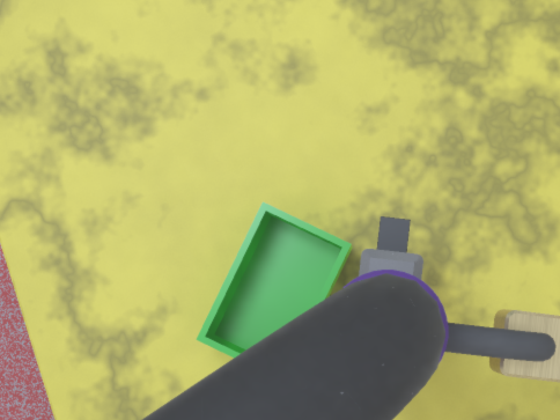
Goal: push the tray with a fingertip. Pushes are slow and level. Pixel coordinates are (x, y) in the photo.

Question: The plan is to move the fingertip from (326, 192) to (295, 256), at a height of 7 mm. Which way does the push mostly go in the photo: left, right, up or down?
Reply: down

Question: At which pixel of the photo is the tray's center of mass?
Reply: (277, 292)

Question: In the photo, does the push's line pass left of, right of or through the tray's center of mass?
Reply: Through it

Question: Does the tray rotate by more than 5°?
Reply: No.
